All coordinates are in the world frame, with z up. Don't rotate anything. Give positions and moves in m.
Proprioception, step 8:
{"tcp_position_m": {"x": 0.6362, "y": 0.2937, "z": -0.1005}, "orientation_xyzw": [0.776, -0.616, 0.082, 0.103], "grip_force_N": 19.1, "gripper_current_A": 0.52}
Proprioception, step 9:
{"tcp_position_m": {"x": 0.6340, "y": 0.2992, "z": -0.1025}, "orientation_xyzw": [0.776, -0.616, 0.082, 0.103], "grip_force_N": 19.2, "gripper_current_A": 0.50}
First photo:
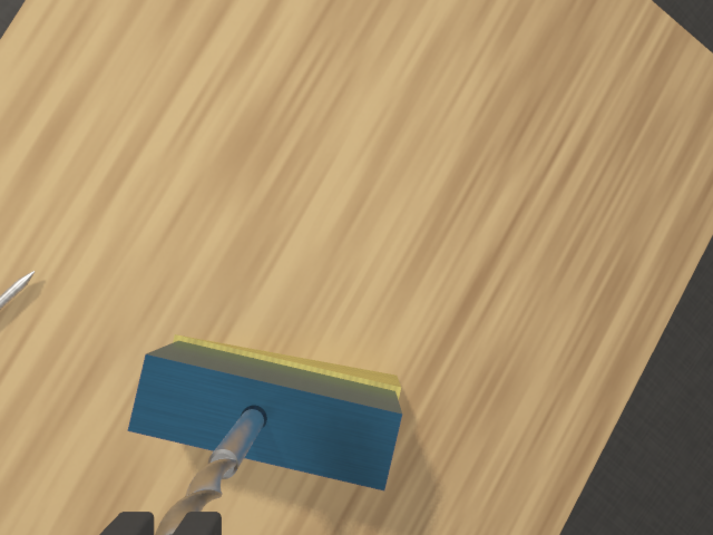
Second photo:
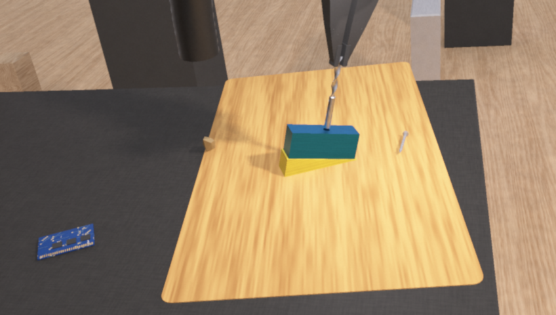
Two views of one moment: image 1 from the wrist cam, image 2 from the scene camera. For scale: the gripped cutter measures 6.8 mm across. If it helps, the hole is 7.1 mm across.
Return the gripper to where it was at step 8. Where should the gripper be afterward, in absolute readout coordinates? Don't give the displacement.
{"x": 0.6362, "y": 0.2937, "z": -0.1005}
